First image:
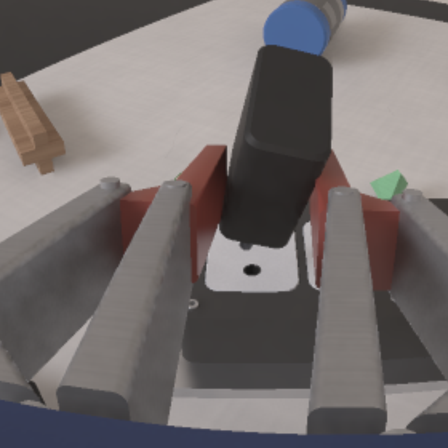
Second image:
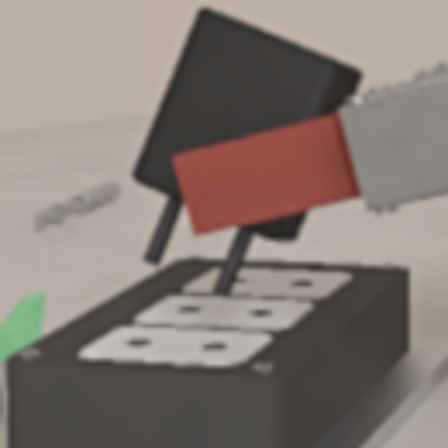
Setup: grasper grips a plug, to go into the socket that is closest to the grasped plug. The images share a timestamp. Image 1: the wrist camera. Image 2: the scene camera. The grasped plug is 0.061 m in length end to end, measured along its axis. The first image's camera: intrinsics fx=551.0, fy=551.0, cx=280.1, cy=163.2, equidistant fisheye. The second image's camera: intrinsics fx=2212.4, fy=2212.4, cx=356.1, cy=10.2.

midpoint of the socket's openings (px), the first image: x=252, y=252
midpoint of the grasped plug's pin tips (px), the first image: x=248, y=222
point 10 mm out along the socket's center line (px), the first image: x=252, y=230
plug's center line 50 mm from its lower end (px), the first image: x=283, y=123
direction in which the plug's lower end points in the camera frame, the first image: [-0.23, 0.61, 0.75]
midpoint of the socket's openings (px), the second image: x=176, y=344
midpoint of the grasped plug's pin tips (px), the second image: x=185, y=279
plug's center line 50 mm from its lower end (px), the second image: x=265, y=81
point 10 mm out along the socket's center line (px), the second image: x=175, y=302
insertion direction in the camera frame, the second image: [0.01, 1.00, 0.09]
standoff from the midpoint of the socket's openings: 15.9 mm
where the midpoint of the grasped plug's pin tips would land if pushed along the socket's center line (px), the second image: x=186, y=346
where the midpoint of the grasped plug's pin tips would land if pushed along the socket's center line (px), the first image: x=249, y=257
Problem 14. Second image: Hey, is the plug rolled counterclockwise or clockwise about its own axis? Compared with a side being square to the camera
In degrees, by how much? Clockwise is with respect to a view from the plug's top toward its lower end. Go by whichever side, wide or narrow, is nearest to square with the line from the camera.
clockwise, 20.0°
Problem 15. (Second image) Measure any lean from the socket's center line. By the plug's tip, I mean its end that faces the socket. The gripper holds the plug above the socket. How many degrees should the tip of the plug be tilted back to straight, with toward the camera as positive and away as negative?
-4.0°
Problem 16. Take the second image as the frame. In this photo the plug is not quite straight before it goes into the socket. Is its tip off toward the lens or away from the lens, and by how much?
Toward the lens, 4.0°
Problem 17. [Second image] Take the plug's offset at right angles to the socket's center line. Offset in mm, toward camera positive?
2.0 mm
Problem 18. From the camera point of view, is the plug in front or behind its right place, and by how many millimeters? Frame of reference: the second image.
In front, 2.0 mm
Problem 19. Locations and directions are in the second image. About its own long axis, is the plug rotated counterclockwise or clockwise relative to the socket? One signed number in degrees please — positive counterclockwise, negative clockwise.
-3.9
